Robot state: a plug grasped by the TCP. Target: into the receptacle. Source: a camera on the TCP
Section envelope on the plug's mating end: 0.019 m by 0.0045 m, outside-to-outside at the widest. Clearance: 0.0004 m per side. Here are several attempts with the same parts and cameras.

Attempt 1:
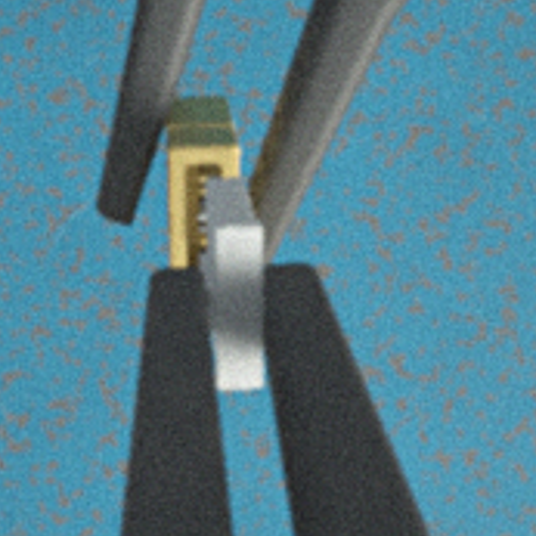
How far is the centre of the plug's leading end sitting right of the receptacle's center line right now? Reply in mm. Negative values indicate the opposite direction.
3
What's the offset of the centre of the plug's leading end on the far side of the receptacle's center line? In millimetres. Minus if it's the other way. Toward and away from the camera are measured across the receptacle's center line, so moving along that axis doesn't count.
-2
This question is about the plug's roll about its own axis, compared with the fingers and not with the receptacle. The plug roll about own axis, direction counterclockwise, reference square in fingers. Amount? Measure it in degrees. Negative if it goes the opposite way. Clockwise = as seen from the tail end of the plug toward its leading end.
0
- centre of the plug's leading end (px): [224, 245]

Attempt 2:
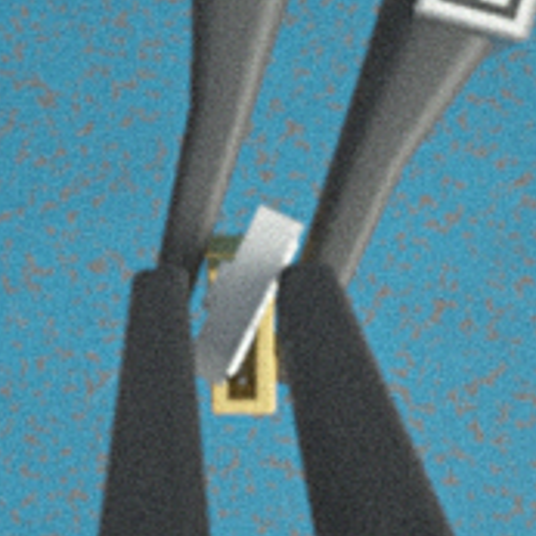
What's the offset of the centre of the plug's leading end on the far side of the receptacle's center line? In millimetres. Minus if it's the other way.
-15
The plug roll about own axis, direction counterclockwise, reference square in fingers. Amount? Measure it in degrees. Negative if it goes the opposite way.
-29
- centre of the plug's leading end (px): [248, 302]

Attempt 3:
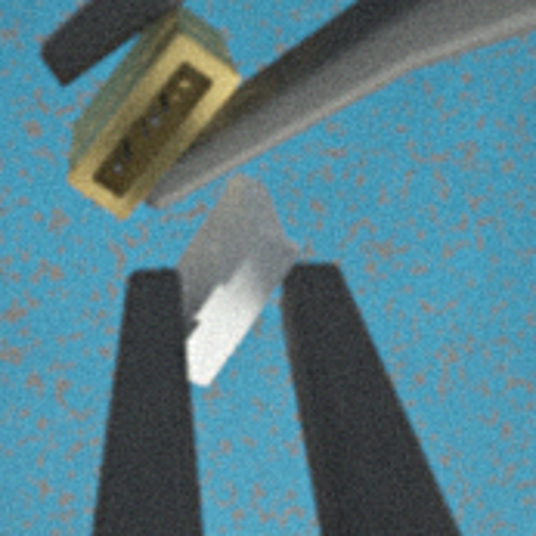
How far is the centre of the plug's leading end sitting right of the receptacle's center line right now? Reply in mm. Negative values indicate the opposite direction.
5
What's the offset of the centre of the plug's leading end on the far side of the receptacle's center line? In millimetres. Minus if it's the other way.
15
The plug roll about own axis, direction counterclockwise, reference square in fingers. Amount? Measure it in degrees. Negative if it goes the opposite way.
-31
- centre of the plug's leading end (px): [212, 235]
